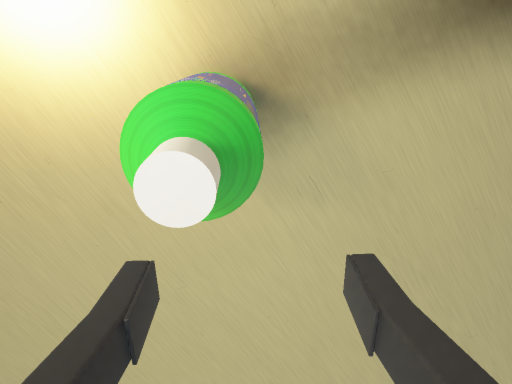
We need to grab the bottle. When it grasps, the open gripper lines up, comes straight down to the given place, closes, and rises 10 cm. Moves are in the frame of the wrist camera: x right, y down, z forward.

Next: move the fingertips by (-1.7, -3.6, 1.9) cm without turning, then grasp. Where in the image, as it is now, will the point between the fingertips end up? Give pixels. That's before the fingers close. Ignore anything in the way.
(208, 173)

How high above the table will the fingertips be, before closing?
11.9 cm

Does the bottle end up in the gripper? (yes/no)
yes

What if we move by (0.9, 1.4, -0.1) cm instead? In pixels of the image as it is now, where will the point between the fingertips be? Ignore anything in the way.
(276, 320)

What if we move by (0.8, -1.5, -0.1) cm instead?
(276, 232)
